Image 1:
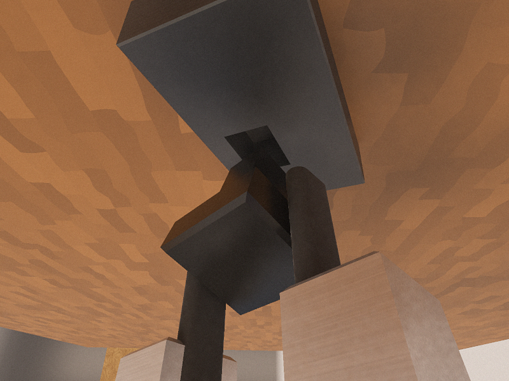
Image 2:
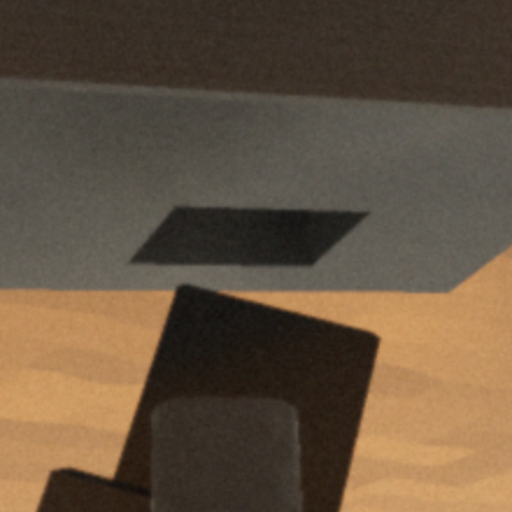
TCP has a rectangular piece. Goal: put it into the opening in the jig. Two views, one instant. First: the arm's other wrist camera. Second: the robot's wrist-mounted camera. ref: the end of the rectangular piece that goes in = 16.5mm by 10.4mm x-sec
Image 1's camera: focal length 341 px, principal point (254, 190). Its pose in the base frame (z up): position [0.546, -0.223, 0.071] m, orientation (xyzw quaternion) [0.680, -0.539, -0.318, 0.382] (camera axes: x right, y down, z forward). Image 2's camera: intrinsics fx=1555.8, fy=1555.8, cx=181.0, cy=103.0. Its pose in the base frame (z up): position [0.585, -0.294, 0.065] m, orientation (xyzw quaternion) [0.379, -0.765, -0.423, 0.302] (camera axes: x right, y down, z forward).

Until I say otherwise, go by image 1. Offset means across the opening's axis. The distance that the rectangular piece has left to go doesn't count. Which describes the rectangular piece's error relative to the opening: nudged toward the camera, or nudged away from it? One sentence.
It's nudged toward the camera.
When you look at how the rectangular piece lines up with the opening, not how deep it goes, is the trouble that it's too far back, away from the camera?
No
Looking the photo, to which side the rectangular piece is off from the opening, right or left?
Right
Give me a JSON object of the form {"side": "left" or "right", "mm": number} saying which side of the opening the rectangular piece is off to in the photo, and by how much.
{"side": "right", "mm": 2.4}
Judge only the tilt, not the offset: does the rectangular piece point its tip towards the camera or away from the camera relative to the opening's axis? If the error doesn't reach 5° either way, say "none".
Away
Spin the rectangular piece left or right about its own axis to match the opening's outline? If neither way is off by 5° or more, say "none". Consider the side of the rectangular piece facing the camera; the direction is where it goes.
Right
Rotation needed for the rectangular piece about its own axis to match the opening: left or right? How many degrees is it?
21° right
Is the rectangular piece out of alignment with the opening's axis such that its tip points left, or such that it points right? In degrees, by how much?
9° right
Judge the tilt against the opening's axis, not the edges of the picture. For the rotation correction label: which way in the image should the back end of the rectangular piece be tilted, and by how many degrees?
Right, 9°
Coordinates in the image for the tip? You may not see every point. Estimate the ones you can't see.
(268, 179)
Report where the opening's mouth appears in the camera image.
(259, 151)
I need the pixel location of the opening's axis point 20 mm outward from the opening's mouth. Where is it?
(257, 217)
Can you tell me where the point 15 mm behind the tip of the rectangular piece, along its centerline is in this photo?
(257, 216)
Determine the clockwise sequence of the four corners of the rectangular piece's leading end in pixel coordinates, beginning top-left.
(235, 167), (261, 148), (300, 191), (273, 206)
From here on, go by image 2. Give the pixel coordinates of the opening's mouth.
(247, 238)
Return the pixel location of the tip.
(276, 334)
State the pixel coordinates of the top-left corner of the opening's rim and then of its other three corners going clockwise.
(175, 206), (371, 211), (311, 266), (126, 264)
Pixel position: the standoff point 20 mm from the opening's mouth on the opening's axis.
(287, 467)
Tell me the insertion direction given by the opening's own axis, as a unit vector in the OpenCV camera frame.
[-0.14, -0.88, 0.46]
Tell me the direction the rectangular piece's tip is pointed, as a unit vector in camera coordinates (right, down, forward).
[0.28, -0.76, 0.59]
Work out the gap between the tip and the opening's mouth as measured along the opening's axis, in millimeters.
9.8
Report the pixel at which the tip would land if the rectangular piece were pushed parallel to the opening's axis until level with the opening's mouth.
(256, 224)
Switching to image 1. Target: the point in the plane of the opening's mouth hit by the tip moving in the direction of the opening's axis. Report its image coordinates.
(268, 148)
